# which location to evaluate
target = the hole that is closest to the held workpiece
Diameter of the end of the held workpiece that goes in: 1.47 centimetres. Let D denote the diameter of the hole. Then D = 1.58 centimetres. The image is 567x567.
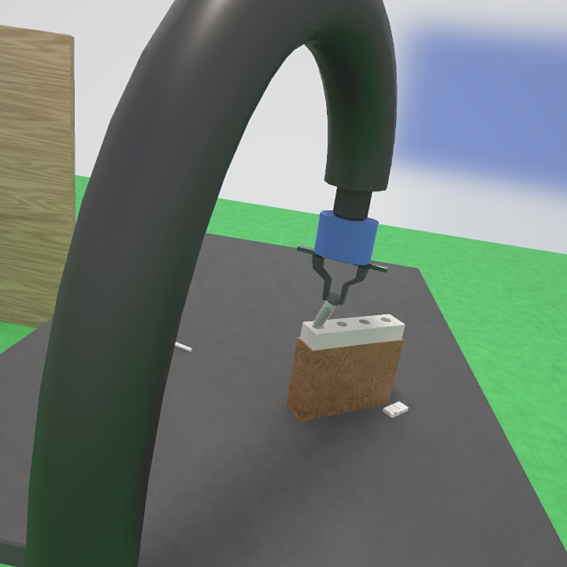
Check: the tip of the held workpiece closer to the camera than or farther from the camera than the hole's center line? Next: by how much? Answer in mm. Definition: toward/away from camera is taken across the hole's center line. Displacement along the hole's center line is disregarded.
Hard to tell from this view: somewhere between 15.0 mm closer and 1.0 mm closer. I'd look again from closer, or from another side.

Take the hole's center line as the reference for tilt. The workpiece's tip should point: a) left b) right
b

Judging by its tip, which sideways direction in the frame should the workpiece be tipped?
Right

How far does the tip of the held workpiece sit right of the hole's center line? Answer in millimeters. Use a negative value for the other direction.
-1.3

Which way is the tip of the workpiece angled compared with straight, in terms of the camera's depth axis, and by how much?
Away from the camera, 6°

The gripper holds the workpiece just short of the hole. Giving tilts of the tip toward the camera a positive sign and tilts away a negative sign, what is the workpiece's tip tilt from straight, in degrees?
-6°

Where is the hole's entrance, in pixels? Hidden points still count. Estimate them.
(318, 326)

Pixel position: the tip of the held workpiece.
(317, 325)

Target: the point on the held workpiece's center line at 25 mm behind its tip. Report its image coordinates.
(325, 311)

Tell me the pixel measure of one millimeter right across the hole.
0.8

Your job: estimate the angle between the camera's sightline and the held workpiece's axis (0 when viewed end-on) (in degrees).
62

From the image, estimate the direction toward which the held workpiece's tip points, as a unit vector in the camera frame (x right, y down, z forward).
[-0.43, 0.79, 0.43]

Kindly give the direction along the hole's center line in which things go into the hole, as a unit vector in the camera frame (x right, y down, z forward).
[-0.14, 0.93, 0.33]

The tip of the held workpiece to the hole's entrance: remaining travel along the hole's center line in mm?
2.4 mm

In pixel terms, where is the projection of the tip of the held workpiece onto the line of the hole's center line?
(318, 324)

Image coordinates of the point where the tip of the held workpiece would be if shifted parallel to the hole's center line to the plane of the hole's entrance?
(316, 327)
